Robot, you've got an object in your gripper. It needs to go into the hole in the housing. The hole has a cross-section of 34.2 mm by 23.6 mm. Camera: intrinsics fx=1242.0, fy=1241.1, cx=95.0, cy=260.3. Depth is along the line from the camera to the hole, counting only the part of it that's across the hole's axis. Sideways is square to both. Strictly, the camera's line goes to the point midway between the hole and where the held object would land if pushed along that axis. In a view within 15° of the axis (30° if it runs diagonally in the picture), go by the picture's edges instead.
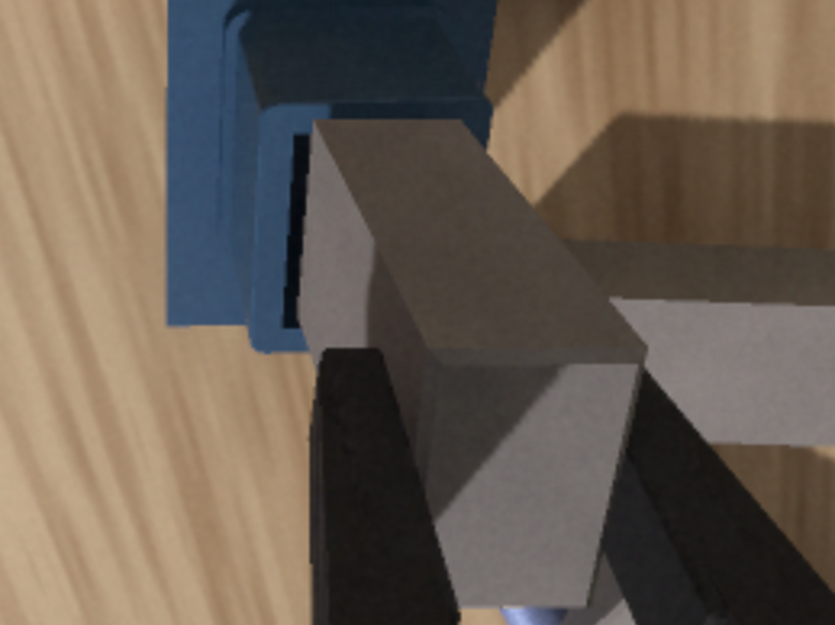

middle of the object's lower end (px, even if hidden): (373, 217)
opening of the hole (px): (365, 234)
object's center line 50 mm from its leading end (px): (468, 398)
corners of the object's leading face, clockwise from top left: (319, 124), (447, 124), (424, 304), (304, 304)
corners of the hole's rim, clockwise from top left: (293, 133), (457, 129), (430, 325), (281, 329)
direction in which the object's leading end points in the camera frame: [-0.01, -0.43, 0.90]
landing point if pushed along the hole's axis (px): (368, 204)
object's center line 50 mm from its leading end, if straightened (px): (460, 433)

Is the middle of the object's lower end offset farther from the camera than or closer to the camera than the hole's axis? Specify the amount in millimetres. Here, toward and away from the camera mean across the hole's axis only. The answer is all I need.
closer, 4.7 mm

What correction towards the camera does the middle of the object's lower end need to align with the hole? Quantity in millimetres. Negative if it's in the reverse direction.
-4.7

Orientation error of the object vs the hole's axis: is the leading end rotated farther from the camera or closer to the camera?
farther

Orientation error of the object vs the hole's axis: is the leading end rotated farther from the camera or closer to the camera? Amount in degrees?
farther, 5°

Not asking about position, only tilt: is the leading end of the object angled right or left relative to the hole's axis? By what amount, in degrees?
left, 3°

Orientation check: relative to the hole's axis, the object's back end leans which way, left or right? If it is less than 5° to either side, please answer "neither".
neither

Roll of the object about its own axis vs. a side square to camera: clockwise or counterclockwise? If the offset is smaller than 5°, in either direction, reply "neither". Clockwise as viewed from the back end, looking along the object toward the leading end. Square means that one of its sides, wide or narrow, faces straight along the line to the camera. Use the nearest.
clockwise
